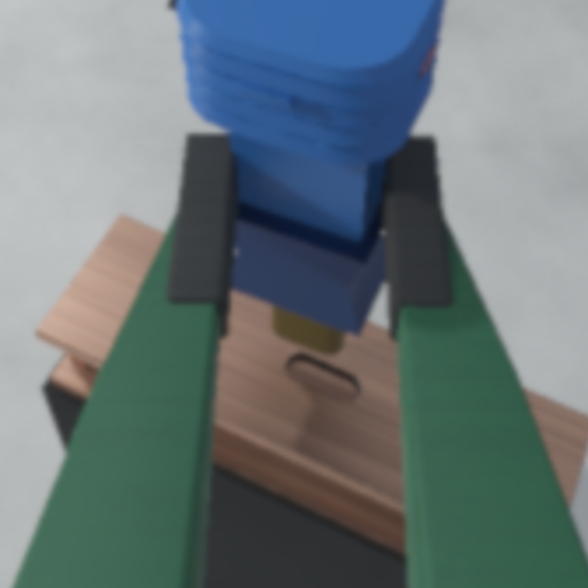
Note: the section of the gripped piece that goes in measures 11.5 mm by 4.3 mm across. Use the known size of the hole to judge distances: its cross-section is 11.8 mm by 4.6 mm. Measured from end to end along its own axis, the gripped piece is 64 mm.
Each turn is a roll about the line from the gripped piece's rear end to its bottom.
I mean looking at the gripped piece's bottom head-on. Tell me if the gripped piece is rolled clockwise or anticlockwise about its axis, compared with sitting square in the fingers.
Anticlockwise
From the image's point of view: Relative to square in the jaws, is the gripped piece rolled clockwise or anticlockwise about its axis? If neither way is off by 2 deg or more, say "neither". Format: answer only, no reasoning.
Clockwise
